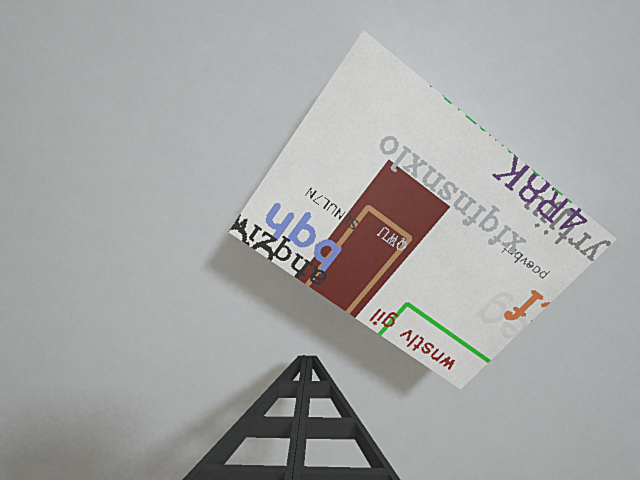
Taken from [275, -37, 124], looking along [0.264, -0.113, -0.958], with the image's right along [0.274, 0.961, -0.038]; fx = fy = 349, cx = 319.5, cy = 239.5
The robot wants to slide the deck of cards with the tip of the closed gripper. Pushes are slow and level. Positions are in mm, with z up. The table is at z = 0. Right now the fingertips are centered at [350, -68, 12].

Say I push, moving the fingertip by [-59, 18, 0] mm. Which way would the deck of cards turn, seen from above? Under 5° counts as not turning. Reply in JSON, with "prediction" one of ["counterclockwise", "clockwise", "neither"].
{"prediction": "clockwise"}

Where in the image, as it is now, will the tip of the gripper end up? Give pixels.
[308, 198]

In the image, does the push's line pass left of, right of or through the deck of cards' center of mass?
Left of it

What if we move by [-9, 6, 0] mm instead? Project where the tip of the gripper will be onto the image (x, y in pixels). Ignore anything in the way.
[317, 338]
